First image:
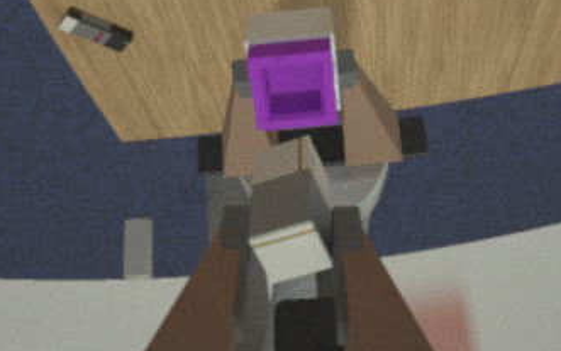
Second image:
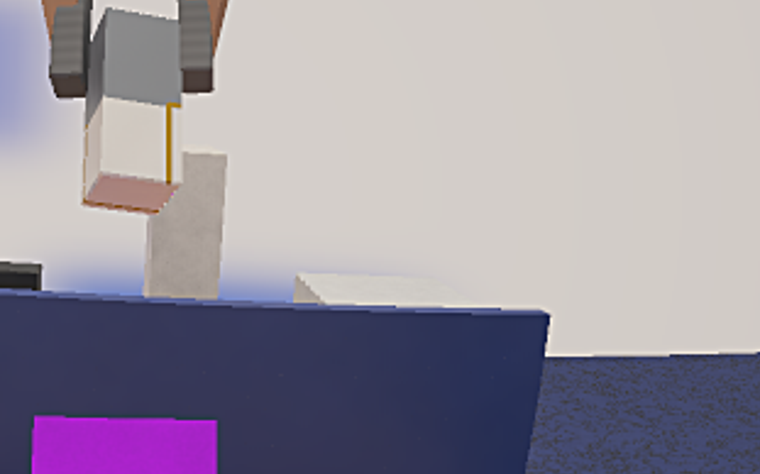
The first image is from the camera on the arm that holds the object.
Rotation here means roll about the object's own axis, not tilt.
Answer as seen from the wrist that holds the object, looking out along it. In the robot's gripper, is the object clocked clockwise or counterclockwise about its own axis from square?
Counterclockwise

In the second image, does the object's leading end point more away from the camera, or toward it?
Toward

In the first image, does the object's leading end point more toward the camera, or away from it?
Away

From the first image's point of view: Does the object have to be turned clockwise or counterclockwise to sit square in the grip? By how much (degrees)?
Clockwise, 22.2 degrees

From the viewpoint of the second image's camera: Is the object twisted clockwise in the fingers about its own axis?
Yes
